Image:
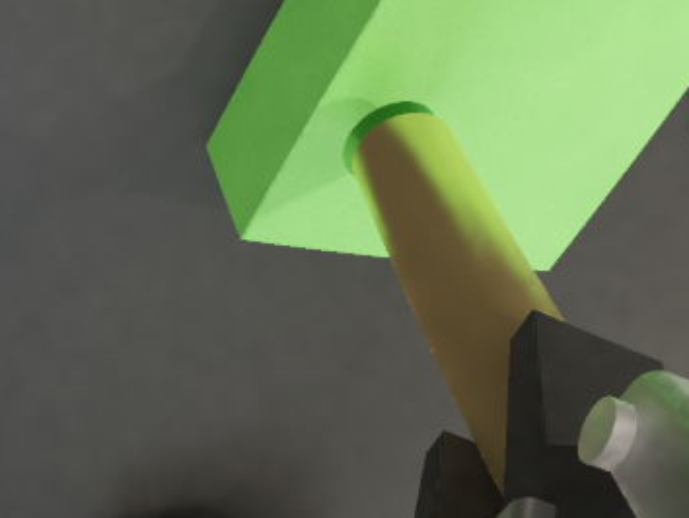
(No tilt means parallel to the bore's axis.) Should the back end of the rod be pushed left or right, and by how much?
Right, 4°

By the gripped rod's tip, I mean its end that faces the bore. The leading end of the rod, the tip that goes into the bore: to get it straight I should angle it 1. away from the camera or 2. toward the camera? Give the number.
2

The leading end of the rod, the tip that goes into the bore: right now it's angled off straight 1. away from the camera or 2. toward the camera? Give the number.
1

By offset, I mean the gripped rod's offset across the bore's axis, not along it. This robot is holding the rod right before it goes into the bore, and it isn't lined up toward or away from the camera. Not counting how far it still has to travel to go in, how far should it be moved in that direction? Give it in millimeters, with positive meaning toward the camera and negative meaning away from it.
-6.1 mm
